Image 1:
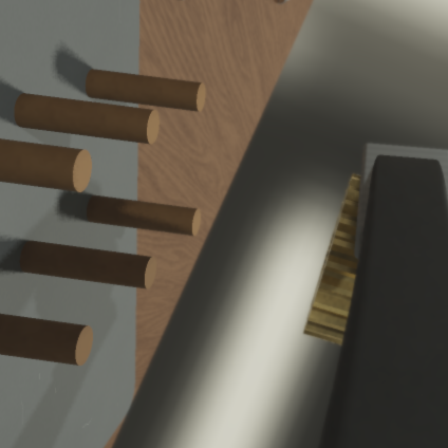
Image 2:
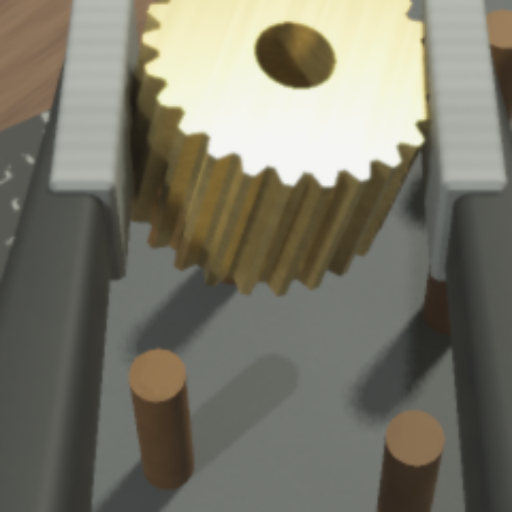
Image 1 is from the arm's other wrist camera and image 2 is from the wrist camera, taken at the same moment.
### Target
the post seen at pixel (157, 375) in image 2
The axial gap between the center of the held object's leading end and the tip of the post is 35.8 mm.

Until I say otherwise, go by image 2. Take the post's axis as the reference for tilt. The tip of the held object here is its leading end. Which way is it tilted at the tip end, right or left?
left
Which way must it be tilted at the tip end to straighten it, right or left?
right
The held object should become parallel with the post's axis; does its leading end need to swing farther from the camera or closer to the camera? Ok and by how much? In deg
Closer, 1 degree
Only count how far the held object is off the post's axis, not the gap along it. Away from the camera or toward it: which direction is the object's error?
Away from the camera.
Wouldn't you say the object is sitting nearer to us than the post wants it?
No
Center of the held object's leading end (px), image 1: (327, 252)
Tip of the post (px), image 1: (82, 170)
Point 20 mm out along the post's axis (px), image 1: (219, 188)
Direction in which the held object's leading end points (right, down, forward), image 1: [-0.95, -0.30, -0.08]
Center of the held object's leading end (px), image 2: (253, 172)
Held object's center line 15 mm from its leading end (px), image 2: (287, 76)
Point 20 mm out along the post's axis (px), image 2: (145, 283)
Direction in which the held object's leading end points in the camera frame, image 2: [-0.20, 0.61, 0.76]
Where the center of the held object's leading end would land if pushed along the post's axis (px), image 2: (257, 353)
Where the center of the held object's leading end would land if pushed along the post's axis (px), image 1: (98, 222)
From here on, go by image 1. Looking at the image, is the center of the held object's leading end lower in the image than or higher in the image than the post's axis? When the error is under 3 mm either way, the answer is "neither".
Lower
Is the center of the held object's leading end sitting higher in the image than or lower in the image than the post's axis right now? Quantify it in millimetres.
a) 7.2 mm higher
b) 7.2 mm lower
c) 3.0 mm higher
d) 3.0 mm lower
b
